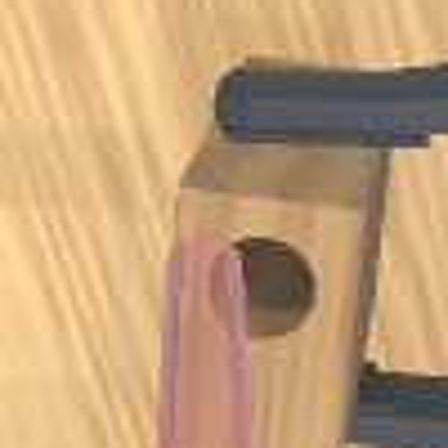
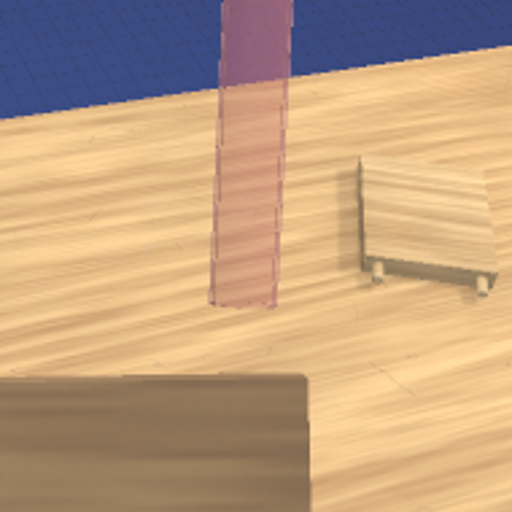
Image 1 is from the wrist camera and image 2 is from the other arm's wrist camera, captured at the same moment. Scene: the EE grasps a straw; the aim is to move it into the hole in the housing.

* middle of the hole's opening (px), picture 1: (261, 288)
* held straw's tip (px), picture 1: (203, 268)
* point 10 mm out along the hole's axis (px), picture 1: (248, 327)
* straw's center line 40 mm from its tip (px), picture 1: (204, 436)
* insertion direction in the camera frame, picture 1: [0.17, -0.26, 0.95]
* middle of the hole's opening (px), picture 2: (206, 374)
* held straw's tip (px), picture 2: (242, 304)
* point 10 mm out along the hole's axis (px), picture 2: (204, 279)
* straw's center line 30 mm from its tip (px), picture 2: (256, 27)
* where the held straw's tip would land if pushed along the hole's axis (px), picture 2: (244, 373)
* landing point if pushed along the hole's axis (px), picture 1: (215, 241)

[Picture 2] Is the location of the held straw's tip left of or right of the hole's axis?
right

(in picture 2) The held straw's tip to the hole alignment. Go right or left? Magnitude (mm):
left, 4.1 mm

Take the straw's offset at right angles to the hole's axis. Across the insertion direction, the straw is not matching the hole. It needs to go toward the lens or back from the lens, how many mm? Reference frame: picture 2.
Toward the lens, 5.4 mm.

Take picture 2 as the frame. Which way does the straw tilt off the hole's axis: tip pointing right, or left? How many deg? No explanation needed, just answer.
left, 4°

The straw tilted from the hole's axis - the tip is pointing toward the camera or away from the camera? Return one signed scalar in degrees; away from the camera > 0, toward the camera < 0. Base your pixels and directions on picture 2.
9
